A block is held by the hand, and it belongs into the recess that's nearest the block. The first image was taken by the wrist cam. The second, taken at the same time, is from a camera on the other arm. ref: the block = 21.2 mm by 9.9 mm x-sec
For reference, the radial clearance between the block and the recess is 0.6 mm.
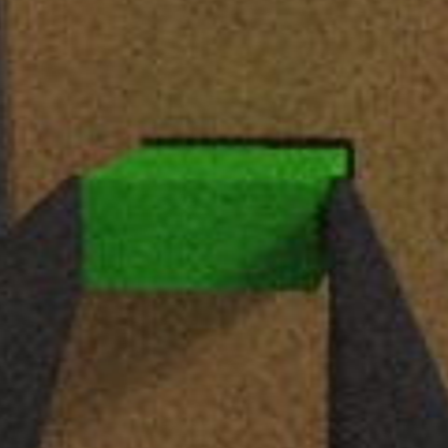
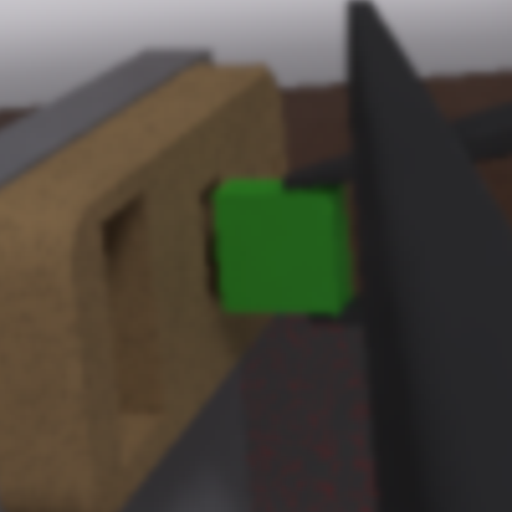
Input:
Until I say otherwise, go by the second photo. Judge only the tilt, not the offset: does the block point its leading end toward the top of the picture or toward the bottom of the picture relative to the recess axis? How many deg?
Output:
0 degrees

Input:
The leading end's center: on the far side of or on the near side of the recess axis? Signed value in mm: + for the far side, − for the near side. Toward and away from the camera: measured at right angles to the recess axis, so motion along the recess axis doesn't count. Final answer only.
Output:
0.3
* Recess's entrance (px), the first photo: (246, 190)
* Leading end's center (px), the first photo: (242, 196)
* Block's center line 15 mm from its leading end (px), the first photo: (211, 223)
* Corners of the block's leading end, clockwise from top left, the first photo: (140, 147), (345, 149), (345, 245), (143, 242)
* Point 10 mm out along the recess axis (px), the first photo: (227, 206)
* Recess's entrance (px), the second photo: (214, 244)
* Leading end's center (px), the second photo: (226, 244)
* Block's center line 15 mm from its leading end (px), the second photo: (308, 245)
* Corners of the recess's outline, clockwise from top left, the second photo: (199, 192), (219, 175), (229, 294), (210, 315)
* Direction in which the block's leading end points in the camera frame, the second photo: [-0.96, 0.02, 0.28]
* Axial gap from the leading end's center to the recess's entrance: 2.1 mm
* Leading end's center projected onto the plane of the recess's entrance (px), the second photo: (215, 244)
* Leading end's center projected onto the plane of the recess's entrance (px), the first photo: (246, 193)

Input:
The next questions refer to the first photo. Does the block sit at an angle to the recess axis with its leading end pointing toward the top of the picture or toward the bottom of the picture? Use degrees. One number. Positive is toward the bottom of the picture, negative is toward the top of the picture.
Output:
0
